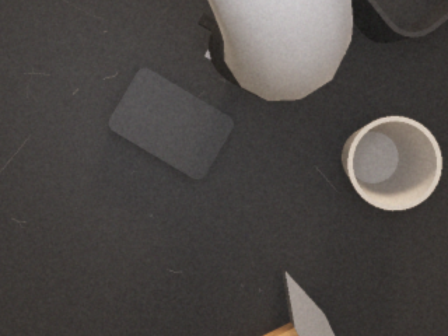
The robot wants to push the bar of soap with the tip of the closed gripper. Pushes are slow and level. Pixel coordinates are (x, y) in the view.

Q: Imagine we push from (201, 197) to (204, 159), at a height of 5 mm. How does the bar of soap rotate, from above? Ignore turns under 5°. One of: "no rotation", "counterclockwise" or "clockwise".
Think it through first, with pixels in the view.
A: In the view, it goes mostly up.
The center of mass is at (170, 123).
The push's line passes right of the center of mass.
Pushing up, right of the center of mass, turns it counterclockwise.
Answer: counterclockwise
